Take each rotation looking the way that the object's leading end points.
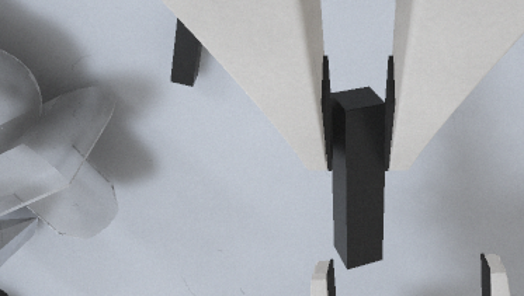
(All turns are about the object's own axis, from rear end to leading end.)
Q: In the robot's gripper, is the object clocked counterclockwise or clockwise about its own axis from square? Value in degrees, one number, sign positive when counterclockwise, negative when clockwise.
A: 22.0
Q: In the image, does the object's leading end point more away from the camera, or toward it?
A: away
